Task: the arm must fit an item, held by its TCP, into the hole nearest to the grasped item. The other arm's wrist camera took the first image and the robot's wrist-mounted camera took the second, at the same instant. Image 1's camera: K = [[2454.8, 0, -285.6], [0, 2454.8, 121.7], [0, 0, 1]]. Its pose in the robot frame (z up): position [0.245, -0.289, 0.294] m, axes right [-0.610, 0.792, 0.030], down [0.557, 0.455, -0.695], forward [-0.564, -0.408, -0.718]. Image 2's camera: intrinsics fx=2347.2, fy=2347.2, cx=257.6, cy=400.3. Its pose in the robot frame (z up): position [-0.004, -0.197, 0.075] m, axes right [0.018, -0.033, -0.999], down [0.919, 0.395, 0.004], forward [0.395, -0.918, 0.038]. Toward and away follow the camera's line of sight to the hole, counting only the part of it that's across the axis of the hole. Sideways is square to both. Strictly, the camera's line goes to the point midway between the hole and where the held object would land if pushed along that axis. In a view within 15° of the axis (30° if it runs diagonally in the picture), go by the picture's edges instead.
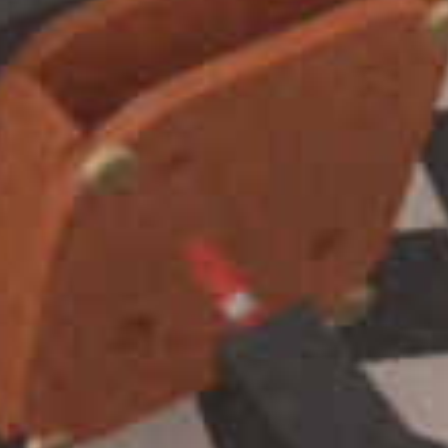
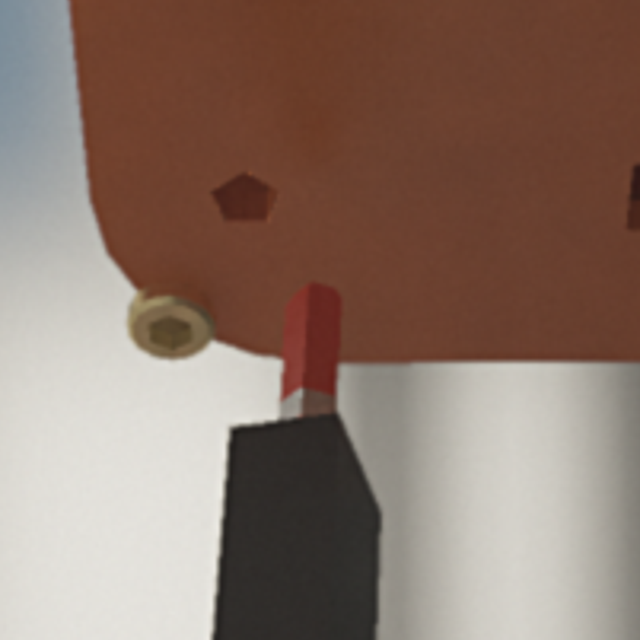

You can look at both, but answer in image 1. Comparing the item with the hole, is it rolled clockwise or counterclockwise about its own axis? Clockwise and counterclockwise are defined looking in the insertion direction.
Counterclockwise
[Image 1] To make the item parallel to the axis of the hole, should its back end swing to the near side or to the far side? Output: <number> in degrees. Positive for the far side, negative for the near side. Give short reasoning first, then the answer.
If it were straight, the item would be seen about 63° from end-on
It's seen about 57° from end-on
Its back end leans 63 - 57 = 6° to the near side, so its tip points to the far side
=> 6
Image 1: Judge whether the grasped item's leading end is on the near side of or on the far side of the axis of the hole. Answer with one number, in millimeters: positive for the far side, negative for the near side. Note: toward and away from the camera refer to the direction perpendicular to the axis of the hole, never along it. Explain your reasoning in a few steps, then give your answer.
Image 1: tip at (192, 245), hole at (174, 165)
Image 2: tip at (317, 294), hole at (245, 200)
Let g be the gap along the axis, d the offset away from image 1's camera, and s the offset to the right in image 1
s ≈ -4.9 mm
In image 1 it looks 8.2 mm out along the axis: 0.88 g + 0.48 d = 8.2
In image 2 it looks 6.6 mm out along the axis: 0.65 g - 0.48 d - 0.59 s = 6.6
Solving: g = 7.8 mm, d = 2.8 mm
=> 2.8
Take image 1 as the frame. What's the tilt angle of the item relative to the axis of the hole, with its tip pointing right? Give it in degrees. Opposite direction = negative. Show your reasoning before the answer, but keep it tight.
Tip at (192, 245)
30 mm back along its center line: (331, 431)
If it were straight, that would be at (359, 425)
The difference has a component of 24.1 px left
At about 9.13 px/mm, that's 24.1 / 9.13 = 2.6 mm
Its back end leans asin(2.6 / 30) = 5° that way, so its tip points right
=> 5
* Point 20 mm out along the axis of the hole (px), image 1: (282, 278)
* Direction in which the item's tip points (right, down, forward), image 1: [-0.38, -0.64, 0.66]
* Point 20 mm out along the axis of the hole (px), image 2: (237, 393)
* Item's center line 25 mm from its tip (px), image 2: (299, 589)
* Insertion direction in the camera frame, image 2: [0.02, -0.71, 0.70]
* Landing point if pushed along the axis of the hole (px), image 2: (317, 223)
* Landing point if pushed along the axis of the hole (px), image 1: (152, 202)
